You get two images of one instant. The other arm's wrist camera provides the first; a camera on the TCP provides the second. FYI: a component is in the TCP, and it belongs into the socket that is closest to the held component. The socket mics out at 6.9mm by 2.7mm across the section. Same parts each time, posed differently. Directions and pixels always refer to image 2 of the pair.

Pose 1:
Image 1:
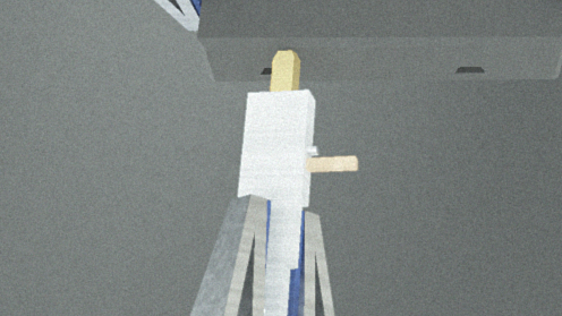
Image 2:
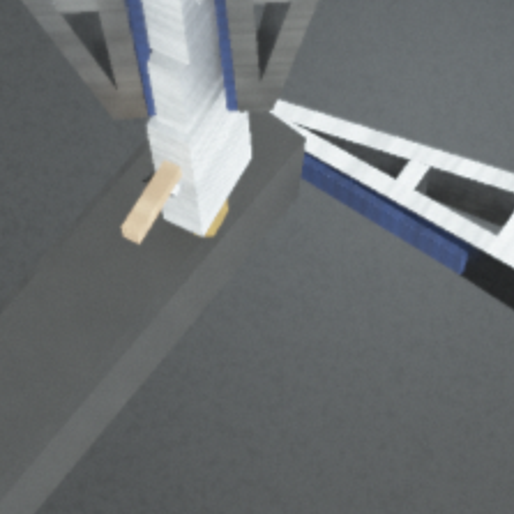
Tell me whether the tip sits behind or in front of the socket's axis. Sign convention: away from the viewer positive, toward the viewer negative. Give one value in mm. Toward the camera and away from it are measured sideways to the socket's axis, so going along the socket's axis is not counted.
-8.3
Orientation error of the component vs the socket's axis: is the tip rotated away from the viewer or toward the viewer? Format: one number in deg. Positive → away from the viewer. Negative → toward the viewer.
-6
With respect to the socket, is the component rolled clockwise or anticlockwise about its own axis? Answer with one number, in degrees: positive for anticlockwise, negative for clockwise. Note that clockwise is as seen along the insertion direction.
+9
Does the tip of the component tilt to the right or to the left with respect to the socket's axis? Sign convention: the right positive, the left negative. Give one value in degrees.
+5

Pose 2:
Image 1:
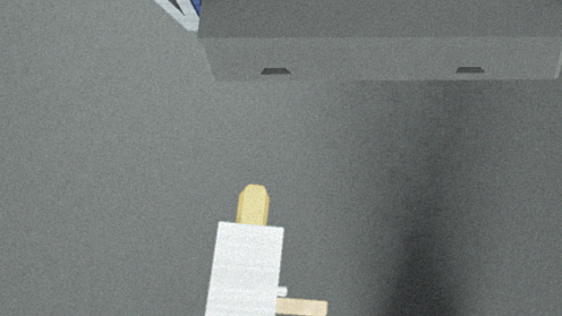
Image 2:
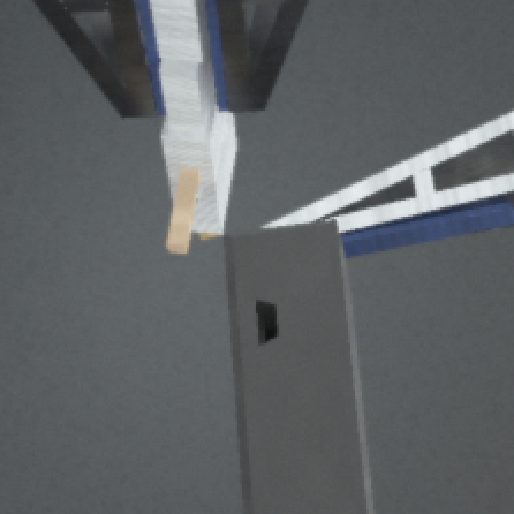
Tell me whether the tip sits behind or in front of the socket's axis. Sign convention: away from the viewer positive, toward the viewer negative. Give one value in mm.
+3.3
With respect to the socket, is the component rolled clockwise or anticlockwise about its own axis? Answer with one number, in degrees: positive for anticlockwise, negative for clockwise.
-12
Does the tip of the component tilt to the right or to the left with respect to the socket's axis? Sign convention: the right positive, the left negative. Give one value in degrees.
-5

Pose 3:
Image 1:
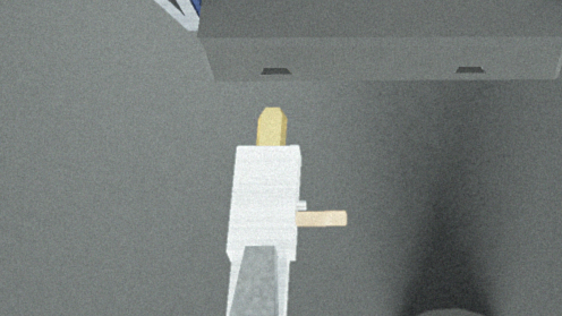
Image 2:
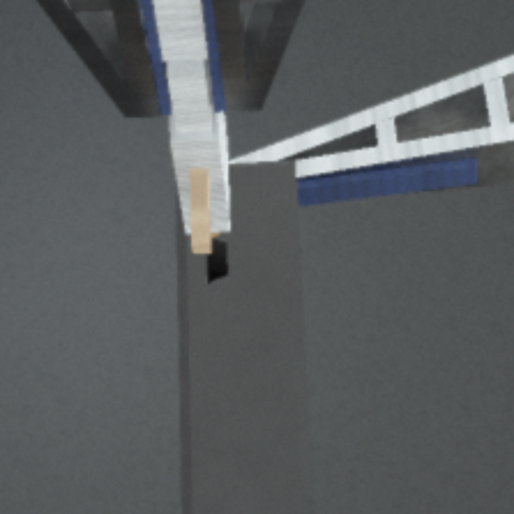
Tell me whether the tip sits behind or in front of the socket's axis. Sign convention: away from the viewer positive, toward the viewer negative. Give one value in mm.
0.0
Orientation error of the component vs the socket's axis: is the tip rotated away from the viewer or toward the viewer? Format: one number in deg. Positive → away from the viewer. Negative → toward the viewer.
0
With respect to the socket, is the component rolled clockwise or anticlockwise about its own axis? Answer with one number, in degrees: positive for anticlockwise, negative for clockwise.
0
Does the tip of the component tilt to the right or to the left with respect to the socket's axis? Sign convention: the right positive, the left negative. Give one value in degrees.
0

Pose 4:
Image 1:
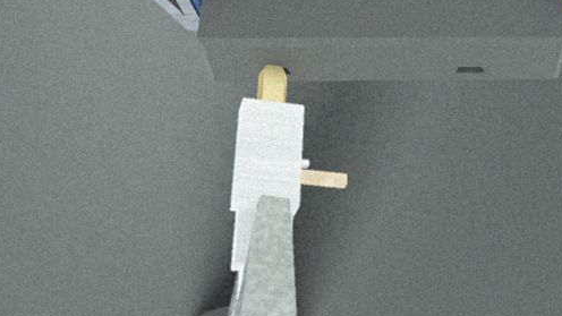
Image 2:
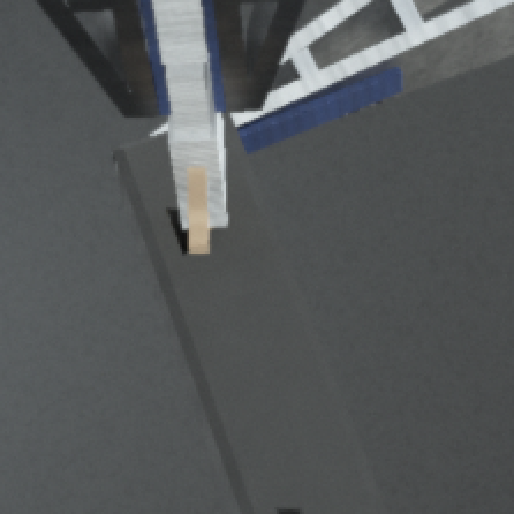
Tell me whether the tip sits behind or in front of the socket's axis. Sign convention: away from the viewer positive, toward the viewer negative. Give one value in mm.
+0.5
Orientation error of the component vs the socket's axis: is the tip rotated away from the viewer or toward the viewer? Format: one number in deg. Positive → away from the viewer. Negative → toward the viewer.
+1
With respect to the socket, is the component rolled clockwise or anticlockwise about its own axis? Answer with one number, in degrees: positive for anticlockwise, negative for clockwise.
-17
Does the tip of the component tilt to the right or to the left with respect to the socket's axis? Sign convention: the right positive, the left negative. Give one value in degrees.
0
